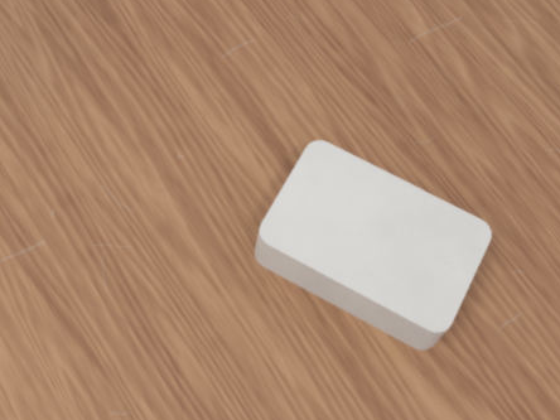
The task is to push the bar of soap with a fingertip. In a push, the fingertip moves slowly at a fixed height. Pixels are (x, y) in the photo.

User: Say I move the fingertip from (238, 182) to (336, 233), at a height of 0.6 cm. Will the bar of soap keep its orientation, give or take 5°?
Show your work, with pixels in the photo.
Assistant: In the photo, it goes mostly right.
The center of mass is at (370, 243). Projected to the push's height, it's at (367, 248).
The push's line passes through the center of mass.
Pushing right, through the center of mass, slides it with almost no turn.
Answer: Yes
